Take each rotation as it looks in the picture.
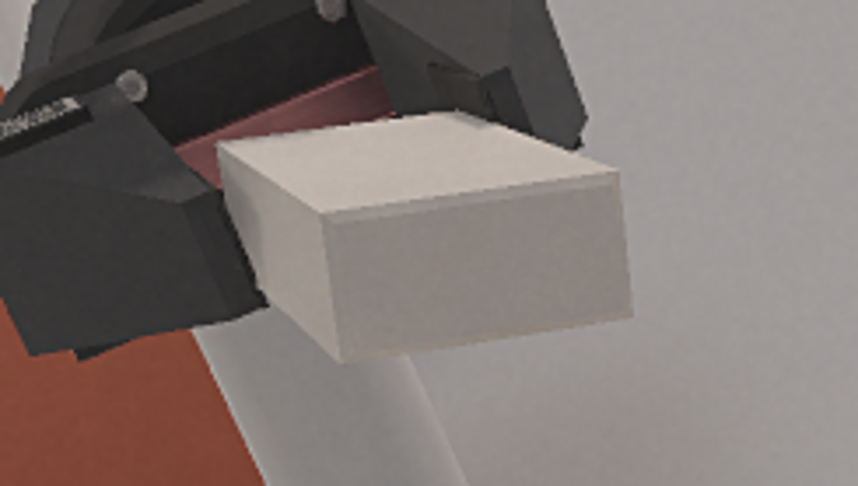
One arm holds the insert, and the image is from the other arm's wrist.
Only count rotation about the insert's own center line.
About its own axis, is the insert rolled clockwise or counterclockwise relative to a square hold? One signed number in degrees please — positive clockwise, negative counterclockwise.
14.7
